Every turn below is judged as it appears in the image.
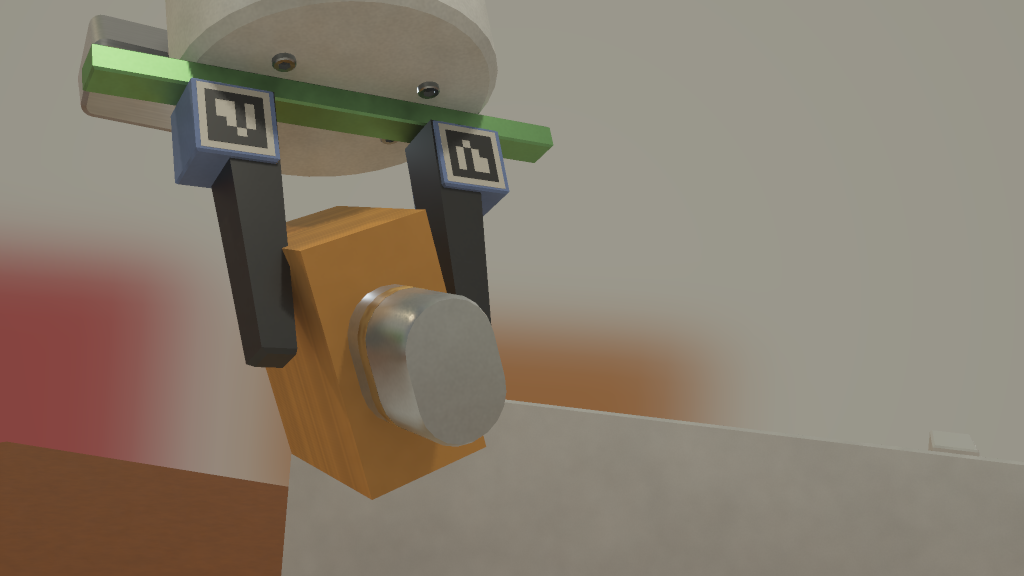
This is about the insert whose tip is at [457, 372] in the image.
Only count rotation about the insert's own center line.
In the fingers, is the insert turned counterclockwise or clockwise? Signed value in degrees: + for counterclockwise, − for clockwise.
22.6
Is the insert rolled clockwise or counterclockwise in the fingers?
Counterclockwise
